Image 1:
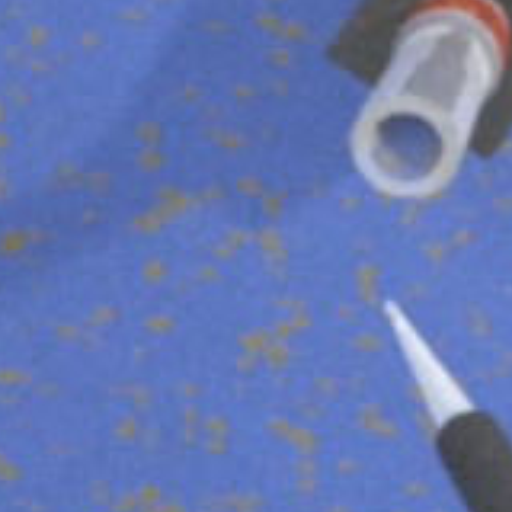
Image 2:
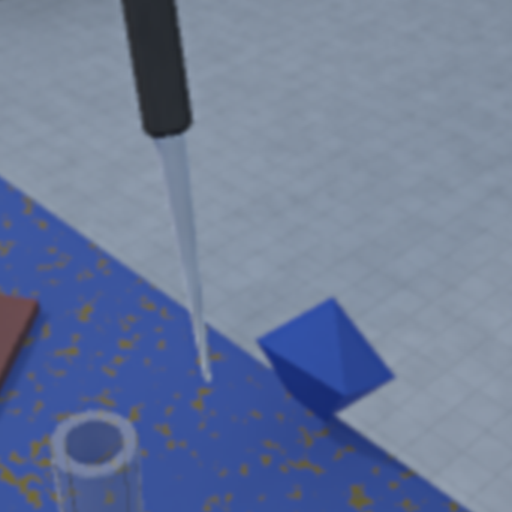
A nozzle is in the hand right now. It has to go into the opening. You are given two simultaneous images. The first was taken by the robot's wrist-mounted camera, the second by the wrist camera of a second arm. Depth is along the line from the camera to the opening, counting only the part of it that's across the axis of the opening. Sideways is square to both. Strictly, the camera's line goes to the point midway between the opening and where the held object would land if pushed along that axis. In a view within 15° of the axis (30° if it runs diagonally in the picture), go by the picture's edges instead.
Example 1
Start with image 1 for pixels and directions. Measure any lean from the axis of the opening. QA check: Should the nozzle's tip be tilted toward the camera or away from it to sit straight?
The tip should be tilted 9.8° toward the camera.

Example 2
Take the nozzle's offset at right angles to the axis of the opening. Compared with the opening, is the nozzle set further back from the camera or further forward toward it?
Further back

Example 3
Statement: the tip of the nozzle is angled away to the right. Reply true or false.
false

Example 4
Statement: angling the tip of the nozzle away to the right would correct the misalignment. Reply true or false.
true
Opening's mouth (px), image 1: (405, 147)
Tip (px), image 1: (388, 305)
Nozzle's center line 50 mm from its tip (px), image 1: (480, 460)
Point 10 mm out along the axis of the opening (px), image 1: (395, 169)
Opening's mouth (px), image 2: (94, 442)
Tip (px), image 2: (207, 380)
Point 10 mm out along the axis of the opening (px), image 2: (89, 404)
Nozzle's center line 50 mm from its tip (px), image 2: (162, 91)
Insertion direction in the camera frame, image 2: [0.03, 0.70, 0.72]
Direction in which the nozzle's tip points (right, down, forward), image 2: [0.17, 0.88, 0.44]
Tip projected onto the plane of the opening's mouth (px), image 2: (207, 419)
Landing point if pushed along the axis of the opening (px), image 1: (399, 277)
